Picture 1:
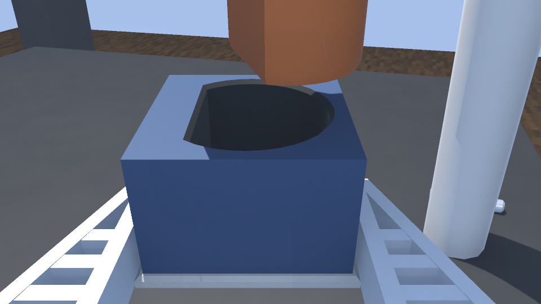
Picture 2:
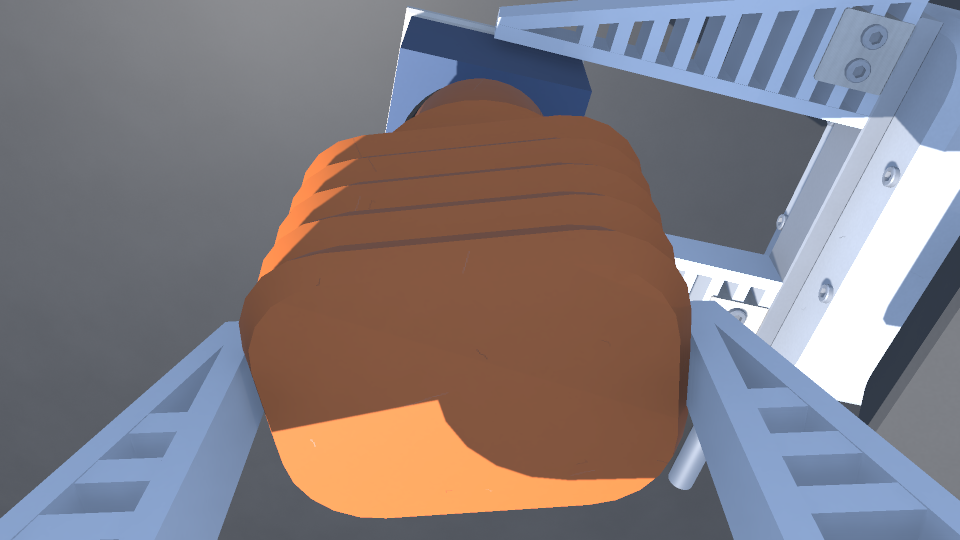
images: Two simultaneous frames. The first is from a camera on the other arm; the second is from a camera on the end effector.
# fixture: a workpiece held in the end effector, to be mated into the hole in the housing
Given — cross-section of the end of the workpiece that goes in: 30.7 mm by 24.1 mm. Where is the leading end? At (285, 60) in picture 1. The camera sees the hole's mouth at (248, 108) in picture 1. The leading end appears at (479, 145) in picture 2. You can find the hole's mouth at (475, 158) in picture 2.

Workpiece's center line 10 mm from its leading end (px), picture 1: (286, 10)
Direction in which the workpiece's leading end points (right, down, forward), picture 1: [0.00, 0.87, 0.50]
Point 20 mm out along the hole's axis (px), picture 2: (474, 197)
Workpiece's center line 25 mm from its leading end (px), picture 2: (477, 198)
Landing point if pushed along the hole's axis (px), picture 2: (480, 127)
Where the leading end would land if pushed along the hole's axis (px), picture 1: (284, 107)
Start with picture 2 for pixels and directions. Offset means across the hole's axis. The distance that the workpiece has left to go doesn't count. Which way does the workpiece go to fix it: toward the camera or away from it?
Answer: Away from the camera, 7.8 mm.
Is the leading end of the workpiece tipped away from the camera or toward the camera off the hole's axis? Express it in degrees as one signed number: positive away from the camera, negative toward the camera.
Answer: -0.1
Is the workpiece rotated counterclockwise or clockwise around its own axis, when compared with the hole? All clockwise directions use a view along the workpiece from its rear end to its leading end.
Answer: Counterclockwise
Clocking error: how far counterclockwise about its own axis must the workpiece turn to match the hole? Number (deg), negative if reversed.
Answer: -19.3
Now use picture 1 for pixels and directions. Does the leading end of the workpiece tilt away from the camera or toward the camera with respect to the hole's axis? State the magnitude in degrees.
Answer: 0.0°
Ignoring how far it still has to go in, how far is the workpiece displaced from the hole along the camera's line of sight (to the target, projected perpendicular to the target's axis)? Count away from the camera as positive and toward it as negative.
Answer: +0.7 mm
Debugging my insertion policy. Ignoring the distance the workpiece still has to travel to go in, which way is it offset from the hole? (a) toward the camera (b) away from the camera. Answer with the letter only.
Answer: b
